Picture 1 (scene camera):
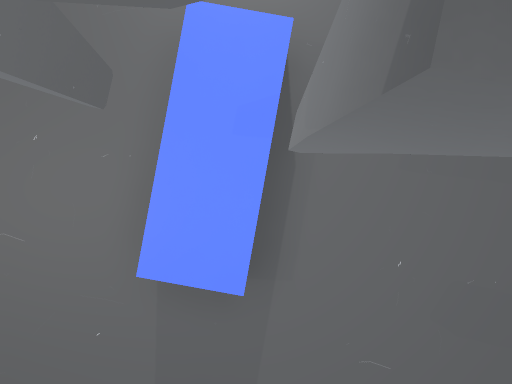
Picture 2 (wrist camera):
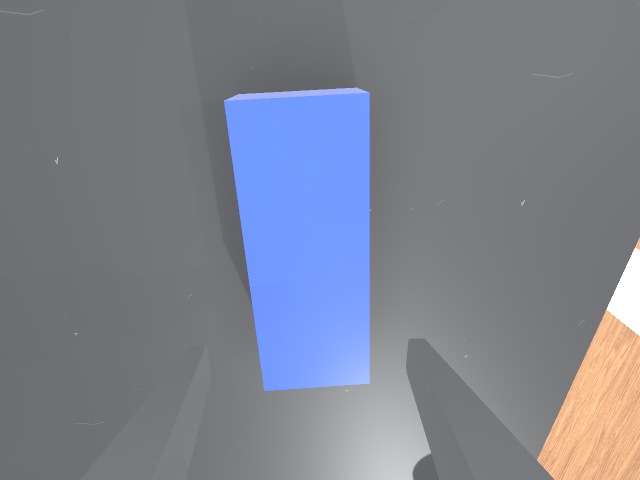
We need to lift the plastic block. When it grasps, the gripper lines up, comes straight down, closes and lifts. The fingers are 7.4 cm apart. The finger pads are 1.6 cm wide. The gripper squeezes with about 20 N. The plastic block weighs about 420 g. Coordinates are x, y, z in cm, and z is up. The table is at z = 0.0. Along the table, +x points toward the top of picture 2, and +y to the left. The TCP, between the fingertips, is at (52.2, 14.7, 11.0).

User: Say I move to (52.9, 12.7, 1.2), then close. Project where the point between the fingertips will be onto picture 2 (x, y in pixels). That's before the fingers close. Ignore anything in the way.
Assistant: (339, 235)

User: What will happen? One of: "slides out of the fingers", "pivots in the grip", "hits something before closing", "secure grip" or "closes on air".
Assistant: hits something before closing

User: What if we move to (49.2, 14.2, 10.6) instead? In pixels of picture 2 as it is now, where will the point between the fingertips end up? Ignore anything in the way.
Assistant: (321, 409)

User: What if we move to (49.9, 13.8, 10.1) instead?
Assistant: (330, 386)
